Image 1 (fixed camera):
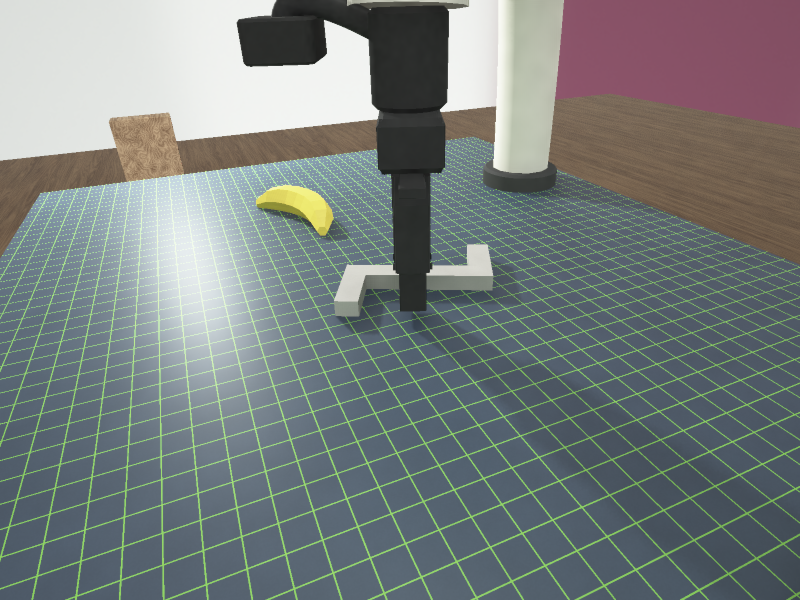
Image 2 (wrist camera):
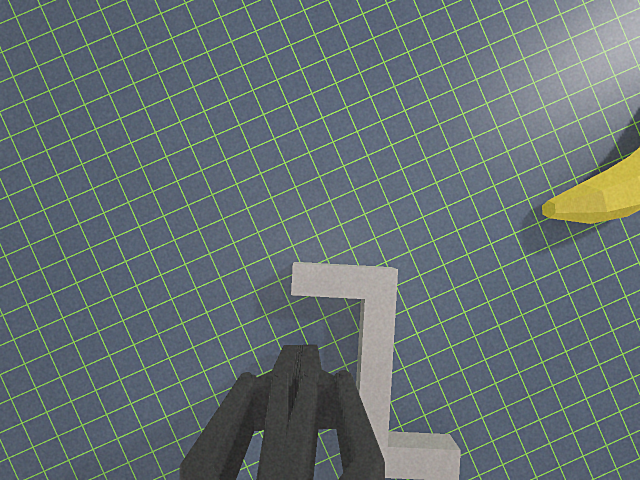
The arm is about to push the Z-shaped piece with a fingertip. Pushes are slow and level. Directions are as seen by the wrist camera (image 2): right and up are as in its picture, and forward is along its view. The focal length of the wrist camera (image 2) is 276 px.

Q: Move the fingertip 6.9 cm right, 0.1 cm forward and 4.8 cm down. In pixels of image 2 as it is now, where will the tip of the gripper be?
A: (418, 440)

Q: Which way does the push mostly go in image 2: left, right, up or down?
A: right

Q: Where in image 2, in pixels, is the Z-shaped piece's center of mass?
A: (373, 367)

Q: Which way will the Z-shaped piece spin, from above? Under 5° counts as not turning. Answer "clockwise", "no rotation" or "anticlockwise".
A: anticlockwise

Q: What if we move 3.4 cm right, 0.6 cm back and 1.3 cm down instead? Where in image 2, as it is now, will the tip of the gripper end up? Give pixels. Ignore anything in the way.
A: (360, 388)
